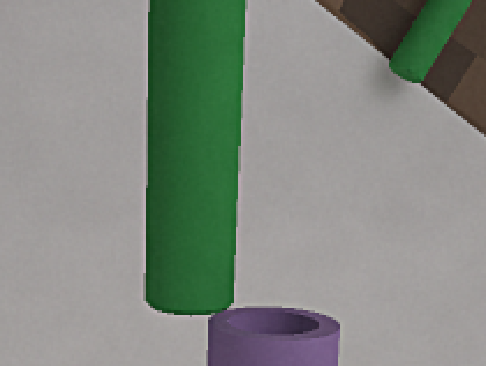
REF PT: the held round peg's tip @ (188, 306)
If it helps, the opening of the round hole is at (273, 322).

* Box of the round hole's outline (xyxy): [228, 311, 319, 334]
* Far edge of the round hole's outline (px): (272, 311)
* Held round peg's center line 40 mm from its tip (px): (196, 28)
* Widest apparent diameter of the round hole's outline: 92 px
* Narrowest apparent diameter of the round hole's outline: 23 px
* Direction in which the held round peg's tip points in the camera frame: [-0.01, 0.96, 0.27]
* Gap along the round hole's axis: 2.0 mm
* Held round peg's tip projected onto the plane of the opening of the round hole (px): (188, 318)
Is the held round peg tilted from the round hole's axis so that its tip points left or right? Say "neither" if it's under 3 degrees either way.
neither
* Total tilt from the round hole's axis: 0 degrees
